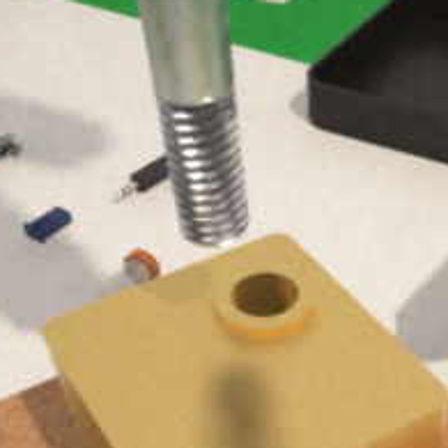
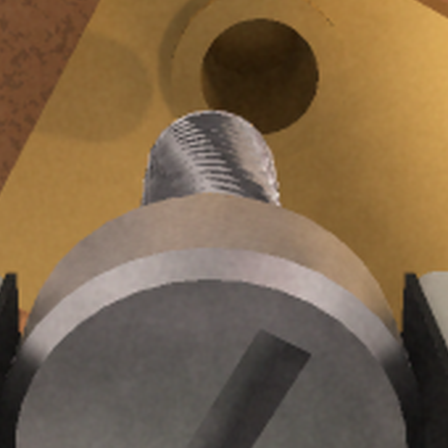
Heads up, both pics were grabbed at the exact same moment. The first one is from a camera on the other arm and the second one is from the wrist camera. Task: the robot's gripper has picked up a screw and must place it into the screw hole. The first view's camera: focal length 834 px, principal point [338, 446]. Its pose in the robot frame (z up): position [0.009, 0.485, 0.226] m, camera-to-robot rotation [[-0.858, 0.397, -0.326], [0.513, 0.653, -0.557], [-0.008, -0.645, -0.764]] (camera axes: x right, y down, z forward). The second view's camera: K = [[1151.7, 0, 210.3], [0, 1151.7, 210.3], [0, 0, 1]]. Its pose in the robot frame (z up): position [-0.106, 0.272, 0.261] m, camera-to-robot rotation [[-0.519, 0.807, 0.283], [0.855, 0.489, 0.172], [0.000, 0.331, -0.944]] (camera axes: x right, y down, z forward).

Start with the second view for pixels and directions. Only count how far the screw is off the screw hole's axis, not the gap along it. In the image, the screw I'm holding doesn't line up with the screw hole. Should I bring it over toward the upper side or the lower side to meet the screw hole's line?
upper
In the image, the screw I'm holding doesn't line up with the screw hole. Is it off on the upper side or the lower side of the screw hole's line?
lower
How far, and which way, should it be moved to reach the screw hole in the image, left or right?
8.5 mm right
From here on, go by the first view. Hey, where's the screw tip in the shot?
[215, 228]
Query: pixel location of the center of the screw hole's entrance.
[264, 294]
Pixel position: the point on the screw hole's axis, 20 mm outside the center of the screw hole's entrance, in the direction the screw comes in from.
[259, 239]
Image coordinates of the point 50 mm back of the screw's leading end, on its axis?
[188, 44]
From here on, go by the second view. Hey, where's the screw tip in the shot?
[210, 168]
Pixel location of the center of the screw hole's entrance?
[259, 77]
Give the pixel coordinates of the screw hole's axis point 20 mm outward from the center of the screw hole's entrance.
[264, 105]
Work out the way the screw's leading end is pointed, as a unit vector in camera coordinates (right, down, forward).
[0.00, -0.33, 0.94]
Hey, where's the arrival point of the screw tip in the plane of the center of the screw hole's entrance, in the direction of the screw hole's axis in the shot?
[210, 124]
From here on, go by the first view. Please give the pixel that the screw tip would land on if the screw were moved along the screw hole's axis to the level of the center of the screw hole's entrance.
[225, 302]
